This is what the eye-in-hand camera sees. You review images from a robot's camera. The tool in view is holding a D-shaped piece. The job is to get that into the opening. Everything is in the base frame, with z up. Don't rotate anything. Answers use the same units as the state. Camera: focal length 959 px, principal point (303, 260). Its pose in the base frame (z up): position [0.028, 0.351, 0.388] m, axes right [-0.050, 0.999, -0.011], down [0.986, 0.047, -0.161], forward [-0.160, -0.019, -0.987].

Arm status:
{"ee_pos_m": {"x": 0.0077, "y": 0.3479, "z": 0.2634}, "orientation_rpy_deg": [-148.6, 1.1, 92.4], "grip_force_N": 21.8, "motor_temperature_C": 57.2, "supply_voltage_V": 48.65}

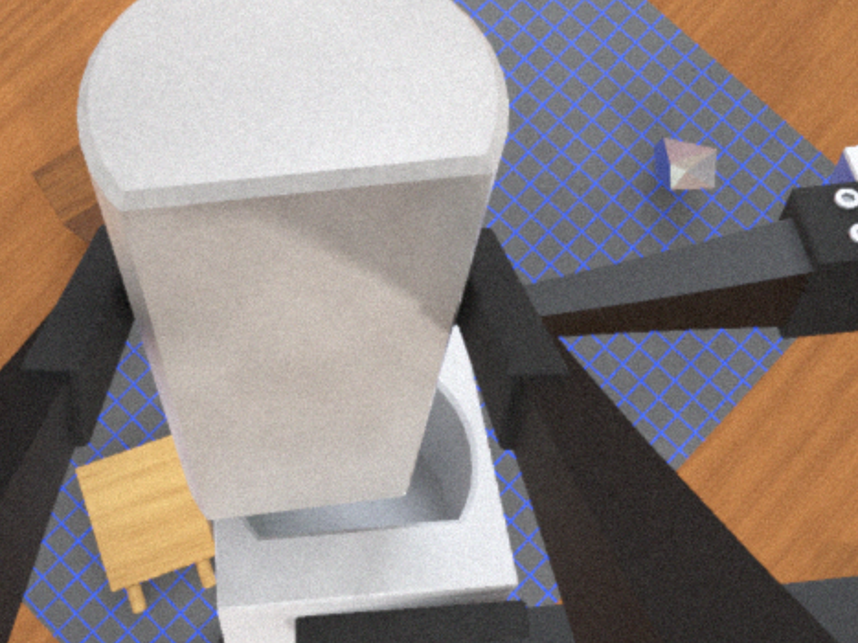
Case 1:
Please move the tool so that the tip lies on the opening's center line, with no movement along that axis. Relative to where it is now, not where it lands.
{"x": -0.0017, "y": 0.0093, "z": -0.0008}
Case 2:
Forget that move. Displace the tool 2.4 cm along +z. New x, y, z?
{"x": 0.0077, "y": 0.3479, "z": 0.2874}
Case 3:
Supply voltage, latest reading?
48.65 V
